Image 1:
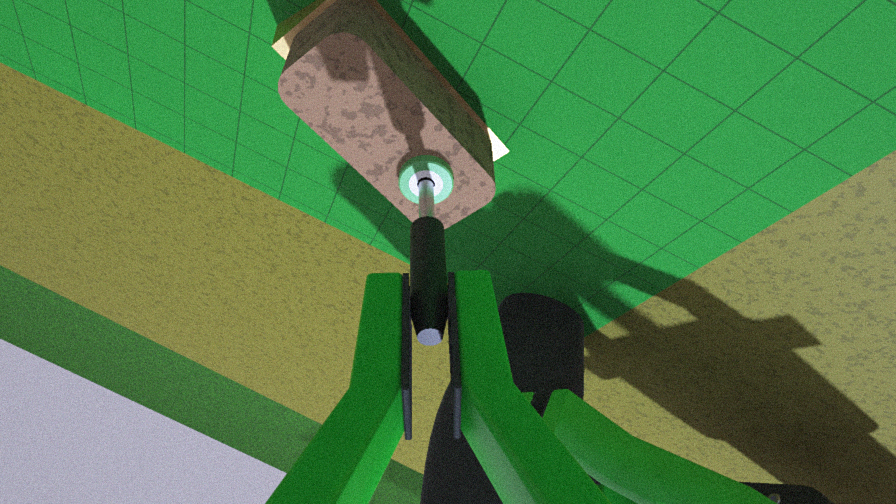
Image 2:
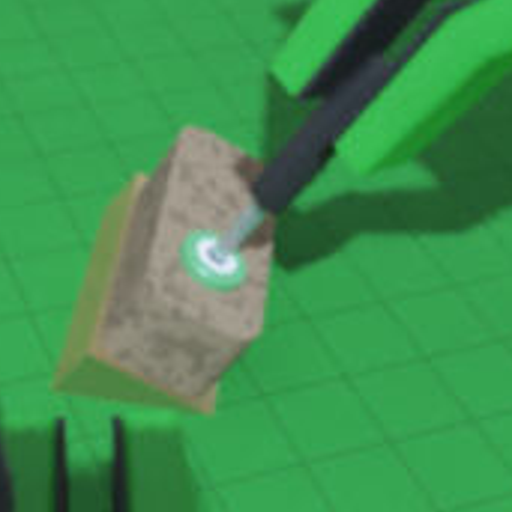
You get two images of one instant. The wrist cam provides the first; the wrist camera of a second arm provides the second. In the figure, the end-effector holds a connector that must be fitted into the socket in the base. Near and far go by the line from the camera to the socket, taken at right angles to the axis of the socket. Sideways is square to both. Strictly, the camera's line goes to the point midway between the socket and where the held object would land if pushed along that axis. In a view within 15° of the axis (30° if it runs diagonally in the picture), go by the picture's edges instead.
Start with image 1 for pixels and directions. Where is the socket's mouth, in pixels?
(426, 184)
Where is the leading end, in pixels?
(426, 184)
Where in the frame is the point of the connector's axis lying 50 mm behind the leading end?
(429, 327)
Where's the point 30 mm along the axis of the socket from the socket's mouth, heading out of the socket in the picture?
(423, 262)
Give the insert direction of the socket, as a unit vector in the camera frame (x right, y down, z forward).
[0.00, -0.68, 0.74]
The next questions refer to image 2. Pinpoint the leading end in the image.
(217, 255)
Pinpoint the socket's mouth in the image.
(217, 256)
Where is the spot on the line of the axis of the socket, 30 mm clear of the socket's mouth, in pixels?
(300, 151)
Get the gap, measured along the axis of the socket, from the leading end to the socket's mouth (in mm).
0.2 mm
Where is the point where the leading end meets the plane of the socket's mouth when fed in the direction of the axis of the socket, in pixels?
(217, 256)
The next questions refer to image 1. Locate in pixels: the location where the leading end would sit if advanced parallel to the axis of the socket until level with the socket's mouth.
(426, 184)
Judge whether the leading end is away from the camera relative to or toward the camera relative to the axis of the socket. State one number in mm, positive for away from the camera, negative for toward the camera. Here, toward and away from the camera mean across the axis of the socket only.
0.0
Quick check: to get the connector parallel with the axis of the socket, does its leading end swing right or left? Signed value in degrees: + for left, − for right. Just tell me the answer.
-2.2
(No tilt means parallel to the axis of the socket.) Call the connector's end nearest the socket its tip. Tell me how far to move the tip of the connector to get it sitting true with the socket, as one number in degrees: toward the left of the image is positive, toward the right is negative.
-2.2°
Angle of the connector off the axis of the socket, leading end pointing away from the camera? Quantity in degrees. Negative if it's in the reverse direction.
0.2
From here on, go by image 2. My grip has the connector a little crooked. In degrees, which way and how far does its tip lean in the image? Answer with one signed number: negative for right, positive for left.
2.1°
